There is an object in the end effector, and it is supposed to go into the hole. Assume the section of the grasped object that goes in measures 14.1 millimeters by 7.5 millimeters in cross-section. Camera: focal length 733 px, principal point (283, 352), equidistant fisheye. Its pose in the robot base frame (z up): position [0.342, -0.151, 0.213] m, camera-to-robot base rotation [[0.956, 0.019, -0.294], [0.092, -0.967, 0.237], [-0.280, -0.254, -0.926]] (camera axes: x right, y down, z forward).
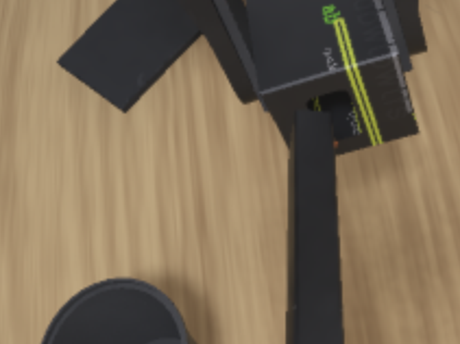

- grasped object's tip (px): (309, 138)
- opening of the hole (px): (334, 117)
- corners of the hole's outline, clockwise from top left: (304, 100), (346, 87), (363, 133), (323, 144)
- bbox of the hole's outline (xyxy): [304, 87, 363, 144]
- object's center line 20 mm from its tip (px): (311, 207)
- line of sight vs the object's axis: 39°
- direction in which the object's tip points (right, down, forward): [0.01, -0.82, 0.57]
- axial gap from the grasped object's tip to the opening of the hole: 13 mm
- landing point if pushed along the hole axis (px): (300, 93)
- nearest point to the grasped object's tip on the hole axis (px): (345, 162)
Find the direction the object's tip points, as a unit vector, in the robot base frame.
[-0.17, 0.93, -0.32]
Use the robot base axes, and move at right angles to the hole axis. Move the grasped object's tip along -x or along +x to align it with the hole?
+x
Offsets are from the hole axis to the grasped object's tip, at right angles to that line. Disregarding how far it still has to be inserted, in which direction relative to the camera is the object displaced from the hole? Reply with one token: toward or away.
toward
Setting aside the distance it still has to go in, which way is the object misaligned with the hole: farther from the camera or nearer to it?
Nearer
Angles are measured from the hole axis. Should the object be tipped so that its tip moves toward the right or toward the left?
Its tip should move toward the left.
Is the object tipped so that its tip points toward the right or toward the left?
Its tip points toward the right.
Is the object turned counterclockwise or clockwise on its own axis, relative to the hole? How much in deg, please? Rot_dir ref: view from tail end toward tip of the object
24° clockwise
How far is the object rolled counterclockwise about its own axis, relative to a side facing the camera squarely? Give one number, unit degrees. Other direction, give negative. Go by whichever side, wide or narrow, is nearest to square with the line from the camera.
-8
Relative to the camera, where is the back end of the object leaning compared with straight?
Toward the camera
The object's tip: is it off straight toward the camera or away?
Away, by 12°.
